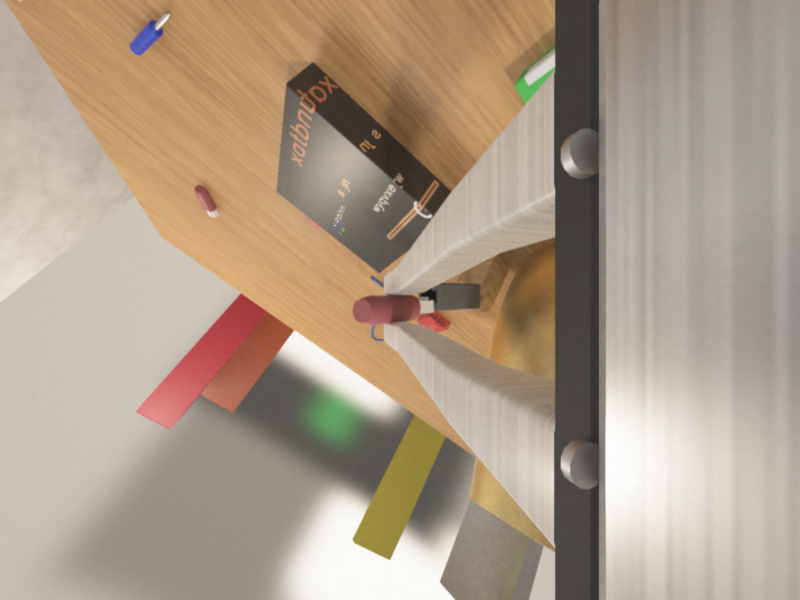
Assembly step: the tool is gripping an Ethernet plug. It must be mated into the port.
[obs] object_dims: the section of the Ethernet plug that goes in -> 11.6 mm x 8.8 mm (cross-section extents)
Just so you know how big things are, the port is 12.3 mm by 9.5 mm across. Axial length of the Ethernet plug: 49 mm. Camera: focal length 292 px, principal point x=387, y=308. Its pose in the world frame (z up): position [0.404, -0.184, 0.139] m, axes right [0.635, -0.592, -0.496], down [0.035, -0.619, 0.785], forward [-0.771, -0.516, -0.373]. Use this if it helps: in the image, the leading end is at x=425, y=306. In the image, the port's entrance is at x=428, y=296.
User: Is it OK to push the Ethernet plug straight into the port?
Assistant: No. Swing the Ethernet plug's tail end 8° further from the camera, pivoting on its leading end. Twist it 2° clockwise, as seen from its tail end. Move the Ethernet plug 5.5 mm toward the top of the picture. Then push it straight in.
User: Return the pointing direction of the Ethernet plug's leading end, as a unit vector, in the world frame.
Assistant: [-0.14, -0.75, -0.64]
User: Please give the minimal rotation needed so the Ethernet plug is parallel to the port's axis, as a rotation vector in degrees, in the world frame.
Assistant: [0, -5, 6]
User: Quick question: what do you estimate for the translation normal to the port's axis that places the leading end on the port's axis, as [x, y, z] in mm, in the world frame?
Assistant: [0.0, 3.6, -4.2]
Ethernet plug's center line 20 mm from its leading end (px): x=403, y=308
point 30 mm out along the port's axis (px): x=387, y=297
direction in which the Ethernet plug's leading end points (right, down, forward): [0.67, -0.05, 0.74]
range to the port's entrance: 17.0 cm
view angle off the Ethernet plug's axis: 35°
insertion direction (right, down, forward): [0.77, -0.04, 0.63]
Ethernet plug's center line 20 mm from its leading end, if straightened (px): x=399, y=307
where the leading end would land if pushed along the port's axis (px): x=428, y=306
